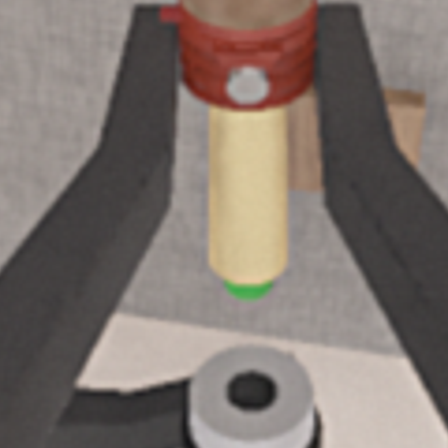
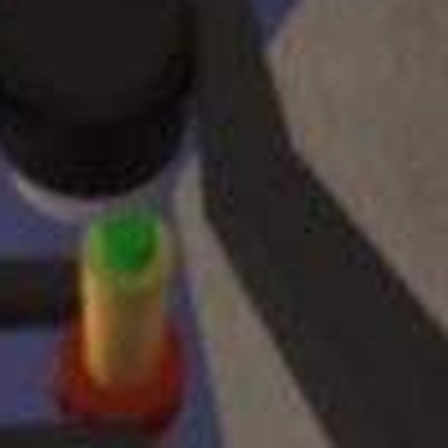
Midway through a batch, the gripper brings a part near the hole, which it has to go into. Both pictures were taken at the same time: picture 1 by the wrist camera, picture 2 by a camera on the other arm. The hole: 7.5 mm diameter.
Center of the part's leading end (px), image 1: [248, 283]
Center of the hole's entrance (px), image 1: [251, 391]
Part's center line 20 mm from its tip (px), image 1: [248, 169]
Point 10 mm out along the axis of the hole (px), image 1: [251, 339]
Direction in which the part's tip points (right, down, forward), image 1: [0.01, 0.86, 0.52]
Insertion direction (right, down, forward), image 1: [0.01, 0.86, 0.52]
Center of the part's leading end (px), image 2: [128, 226]
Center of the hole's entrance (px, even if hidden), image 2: [89, 151]
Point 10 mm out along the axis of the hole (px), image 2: [89, 198]
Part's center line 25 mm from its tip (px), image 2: [124, 323]
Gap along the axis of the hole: 16 mm
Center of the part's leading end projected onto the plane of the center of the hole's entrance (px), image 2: [131, 152]
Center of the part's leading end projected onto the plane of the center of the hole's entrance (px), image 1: [249, 367]

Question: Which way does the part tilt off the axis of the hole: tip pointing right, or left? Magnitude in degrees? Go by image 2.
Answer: 0 deg

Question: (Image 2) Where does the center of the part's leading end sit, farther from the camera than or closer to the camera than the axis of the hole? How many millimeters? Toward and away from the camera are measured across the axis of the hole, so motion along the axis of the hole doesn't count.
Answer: 0 mm

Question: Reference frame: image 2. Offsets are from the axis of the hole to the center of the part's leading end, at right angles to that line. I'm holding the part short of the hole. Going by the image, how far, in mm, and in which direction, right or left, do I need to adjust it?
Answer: 4 mm, left

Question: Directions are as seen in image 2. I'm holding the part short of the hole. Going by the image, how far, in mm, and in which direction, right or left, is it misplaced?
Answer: 4 mm, right
